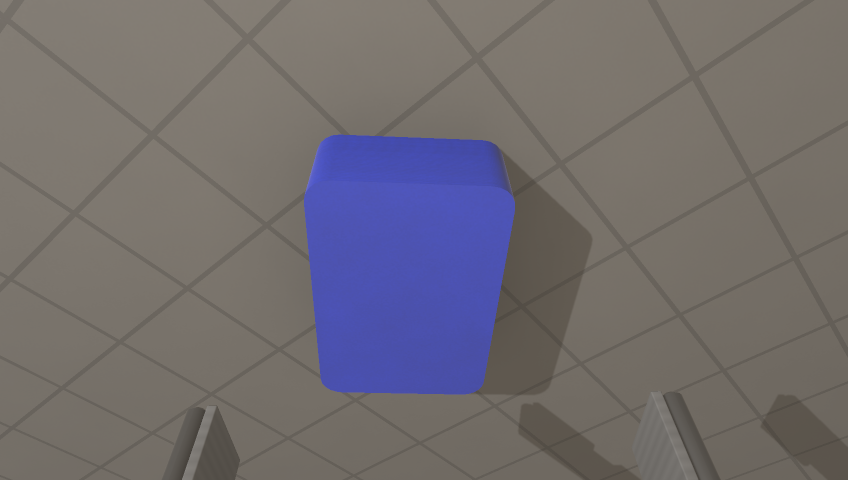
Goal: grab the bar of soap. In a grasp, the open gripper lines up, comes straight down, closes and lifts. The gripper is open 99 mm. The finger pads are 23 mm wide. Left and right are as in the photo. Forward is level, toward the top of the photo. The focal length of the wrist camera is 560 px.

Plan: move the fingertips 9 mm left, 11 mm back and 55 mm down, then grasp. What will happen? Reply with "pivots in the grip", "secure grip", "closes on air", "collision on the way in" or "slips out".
secure grip

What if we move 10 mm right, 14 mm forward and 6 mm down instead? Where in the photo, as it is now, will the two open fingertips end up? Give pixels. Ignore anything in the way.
[266, 376] and [690, 362]

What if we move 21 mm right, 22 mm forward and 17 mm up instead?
[290, 441] and [801, 424]
